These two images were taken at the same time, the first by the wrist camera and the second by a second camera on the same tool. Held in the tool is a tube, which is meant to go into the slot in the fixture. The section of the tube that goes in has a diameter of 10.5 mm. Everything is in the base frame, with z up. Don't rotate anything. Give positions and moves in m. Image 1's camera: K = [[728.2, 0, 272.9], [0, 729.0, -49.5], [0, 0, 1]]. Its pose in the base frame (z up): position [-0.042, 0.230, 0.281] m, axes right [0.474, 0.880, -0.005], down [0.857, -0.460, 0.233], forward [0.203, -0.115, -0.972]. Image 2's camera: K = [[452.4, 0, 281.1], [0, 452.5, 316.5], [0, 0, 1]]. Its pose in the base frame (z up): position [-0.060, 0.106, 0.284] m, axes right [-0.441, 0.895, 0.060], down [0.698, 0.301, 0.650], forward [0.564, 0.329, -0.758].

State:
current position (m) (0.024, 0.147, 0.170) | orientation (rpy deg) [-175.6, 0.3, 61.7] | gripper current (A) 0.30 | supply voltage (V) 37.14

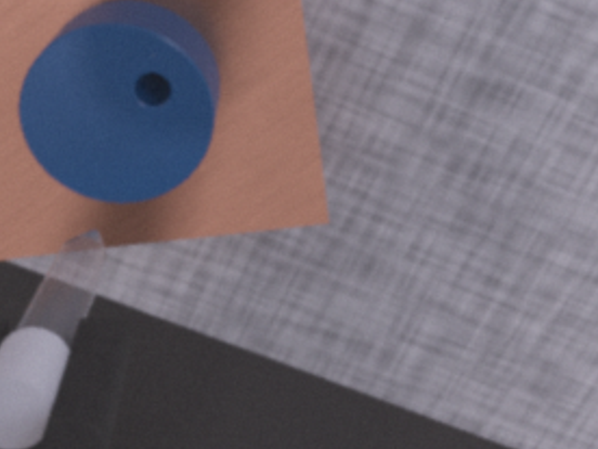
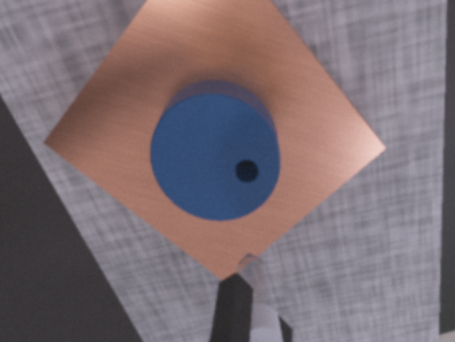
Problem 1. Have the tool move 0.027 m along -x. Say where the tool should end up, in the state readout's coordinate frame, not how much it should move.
(-0.003, 0.147, 0.170)
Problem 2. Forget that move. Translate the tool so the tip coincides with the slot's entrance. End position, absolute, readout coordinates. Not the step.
(0.025, 0.146, 0.090)
